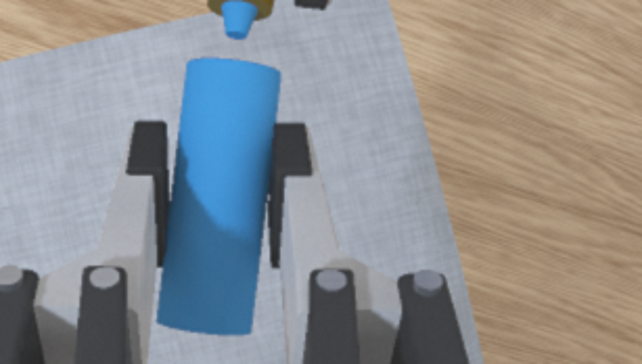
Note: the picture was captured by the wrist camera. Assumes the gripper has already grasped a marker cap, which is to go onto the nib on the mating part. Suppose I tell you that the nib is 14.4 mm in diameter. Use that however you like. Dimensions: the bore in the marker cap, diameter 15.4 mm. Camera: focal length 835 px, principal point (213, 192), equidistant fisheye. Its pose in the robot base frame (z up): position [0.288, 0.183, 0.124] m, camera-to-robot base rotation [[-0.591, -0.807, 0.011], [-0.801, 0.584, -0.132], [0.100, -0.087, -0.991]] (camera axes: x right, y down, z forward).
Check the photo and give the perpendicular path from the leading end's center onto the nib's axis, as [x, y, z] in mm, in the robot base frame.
[1.1, 0.4, 6.8]

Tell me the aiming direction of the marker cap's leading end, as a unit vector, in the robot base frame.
[0.73, -0.68, 0.08]

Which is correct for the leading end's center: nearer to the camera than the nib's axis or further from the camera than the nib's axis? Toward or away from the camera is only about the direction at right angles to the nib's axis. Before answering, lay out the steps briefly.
Leading end at (234, 67), nib at (236, 35)
Gap along the axis ≈ 4.3 mm
Pushed straight on, it lands at (236, 47)
Its miss has a component of 12.3 px further from the camera
Scale that way ≈ 1.77 px/mm
Offset = 12.3 / 1.77 = 6.9 mm
Final answer: further

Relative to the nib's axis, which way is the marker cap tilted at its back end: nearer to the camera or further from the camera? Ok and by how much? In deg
9° further

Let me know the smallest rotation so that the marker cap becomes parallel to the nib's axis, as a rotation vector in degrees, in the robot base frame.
[6, 7, -1]

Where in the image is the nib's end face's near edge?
(236, 31)

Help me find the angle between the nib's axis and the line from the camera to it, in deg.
69

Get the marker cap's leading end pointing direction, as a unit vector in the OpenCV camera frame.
[0.12, -0.99, 0.02]
